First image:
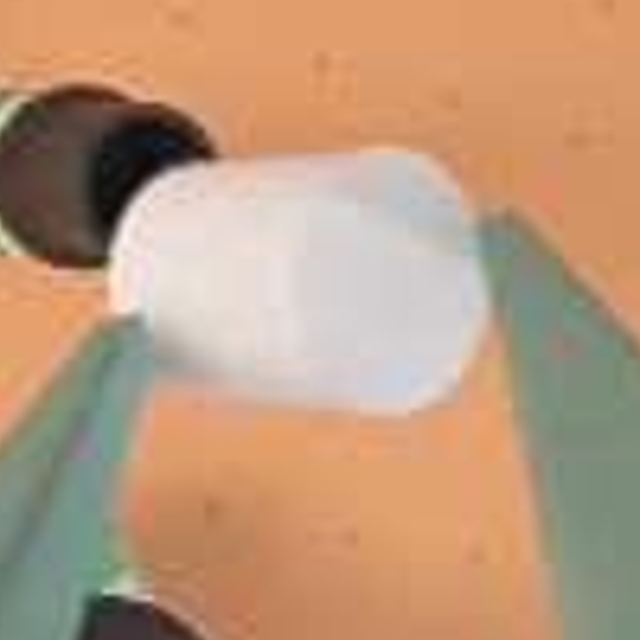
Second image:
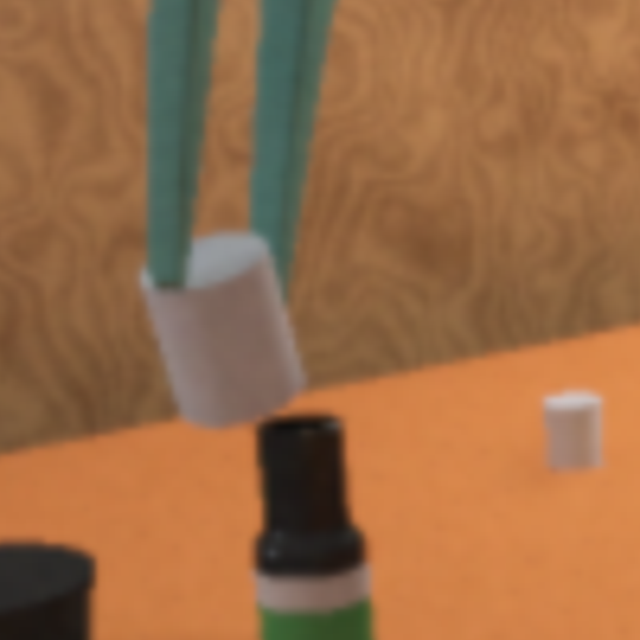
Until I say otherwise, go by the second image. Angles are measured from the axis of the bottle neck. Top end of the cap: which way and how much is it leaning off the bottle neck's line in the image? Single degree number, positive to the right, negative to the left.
-10°
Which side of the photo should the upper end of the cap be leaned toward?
The right.
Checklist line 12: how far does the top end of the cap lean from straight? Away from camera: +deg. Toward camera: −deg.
-14°
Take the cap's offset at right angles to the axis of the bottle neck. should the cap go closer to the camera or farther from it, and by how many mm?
closer to the camera, 3.2 mm
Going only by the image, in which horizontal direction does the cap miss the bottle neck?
Leftward
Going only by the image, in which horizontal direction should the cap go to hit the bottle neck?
Rightward
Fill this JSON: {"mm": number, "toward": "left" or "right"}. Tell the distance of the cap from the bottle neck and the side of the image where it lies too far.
{"mm": 7.8, "toward": "left"}
